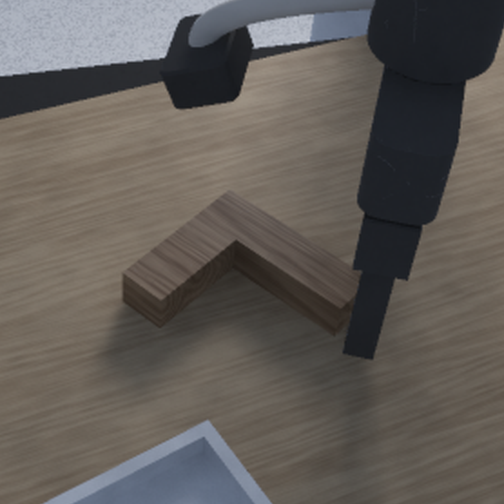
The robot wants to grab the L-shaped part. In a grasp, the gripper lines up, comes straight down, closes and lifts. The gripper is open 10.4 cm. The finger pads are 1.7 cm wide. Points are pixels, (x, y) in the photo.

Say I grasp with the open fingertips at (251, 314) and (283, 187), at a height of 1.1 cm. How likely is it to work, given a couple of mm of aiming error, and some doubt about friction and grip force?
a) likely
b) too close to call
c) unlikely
a
